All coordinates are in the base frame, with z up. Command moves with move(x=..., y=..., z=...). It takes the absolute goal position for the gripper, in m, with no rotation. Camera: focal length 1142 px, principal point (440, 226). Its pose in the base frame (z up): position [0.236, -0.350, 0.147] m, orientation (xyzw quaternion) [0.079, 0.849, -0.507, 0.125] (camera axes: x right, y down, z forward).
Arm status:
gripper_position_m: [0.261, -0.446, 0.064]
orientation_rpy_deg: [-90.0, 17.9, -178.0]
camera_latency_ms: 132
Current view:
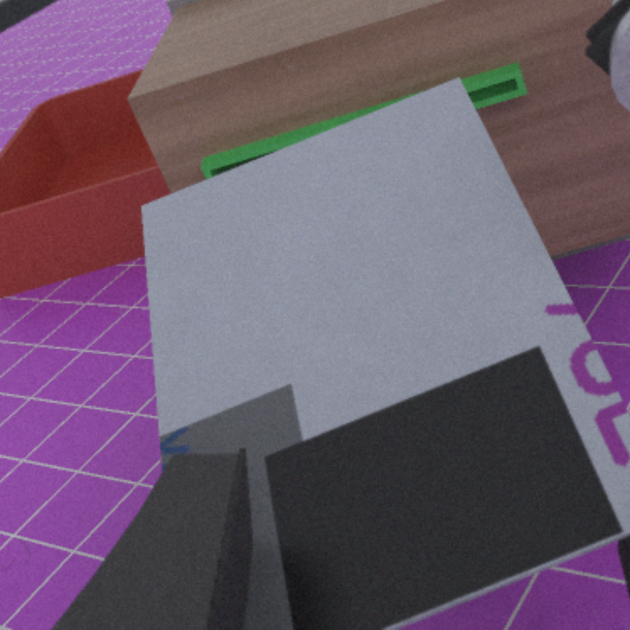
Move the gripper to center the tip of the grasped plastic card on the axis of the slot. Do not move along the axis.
move(x=0.254, y=-0.446, z=0.057)
